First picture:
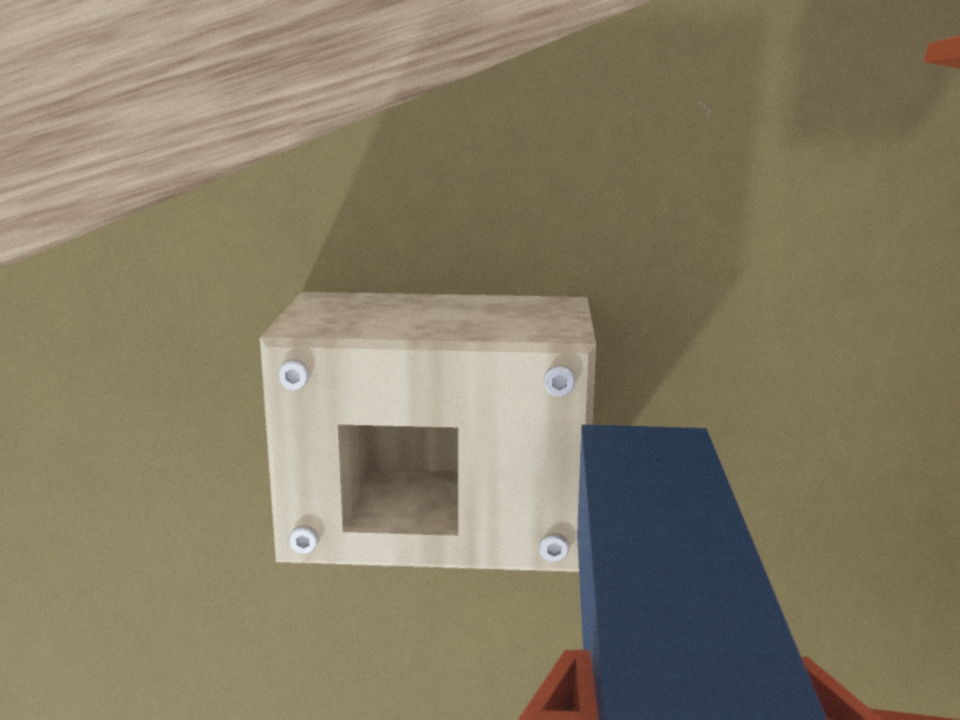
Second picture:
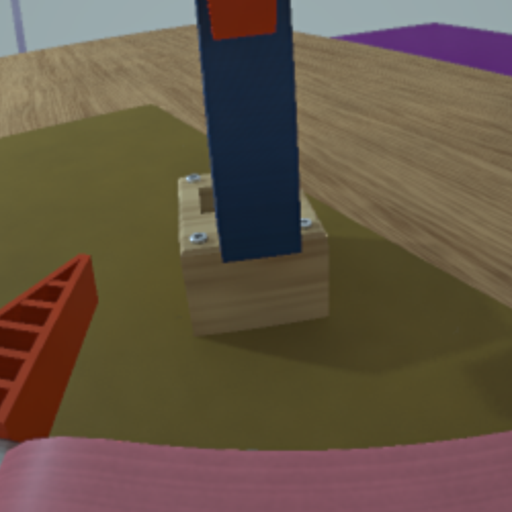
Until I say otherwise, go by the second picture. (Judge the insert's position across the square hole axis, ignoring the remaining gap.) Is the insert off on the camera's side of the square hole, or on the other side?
the camera's side

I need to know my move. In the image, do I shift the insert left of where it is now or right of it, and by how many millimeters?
Left of it, 6 mm

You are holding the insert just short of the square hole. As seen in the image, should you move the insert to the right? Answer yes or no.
No

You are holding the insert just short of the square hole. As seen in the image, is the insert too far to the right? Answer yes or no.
Yes
